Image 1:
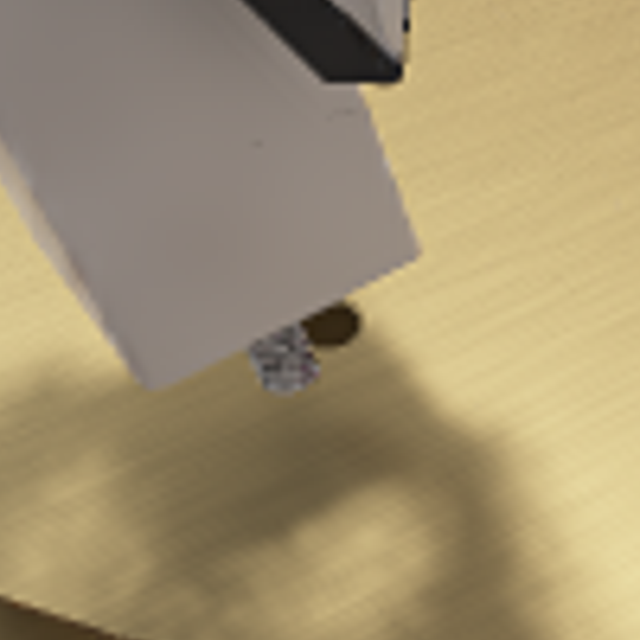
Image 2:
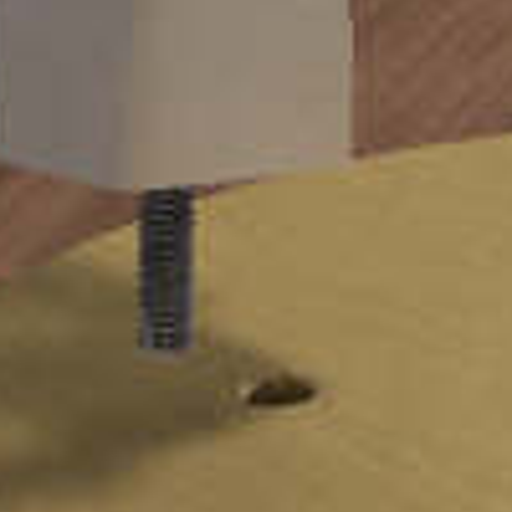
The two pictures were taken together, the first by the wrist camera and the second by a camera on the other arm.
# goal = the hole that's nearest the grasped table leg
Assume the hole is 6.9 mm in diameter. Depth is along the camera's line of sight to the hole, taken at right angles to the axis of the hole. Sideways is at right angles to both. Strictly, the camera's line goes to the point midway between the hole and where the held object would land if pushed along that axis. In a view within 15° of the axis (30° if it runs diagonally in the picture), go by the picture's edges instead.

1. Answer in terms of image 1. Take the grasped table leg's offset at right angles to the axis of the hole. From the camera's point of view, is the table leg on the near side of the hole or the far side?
The near side.
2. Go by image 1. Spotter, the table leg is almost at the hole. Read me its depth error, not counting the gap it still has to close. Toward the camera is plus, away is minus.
+10 mm
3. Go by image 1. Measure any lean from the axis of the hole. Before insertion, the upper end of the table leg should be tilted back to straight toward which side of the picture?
Right
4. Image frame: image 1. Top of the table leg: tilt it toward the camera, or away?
Toward
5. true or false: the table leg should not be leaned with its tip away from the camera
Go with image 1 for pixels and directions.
false
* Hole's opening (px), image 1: [327, 321]
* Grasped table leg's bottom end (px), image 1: [290, 375]
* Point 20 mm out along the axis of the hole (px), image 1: [301, 195]
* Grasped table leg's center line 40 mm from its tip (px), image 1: [143, 65]
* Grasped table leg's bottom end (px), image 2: [166, 350]
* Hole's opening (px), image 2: [279, 390]
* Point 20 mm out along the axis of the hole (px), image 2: [269, 203]
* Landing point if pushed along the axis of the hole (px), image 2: [168, 389]
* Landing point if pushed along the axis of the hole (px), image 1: [296, 400]
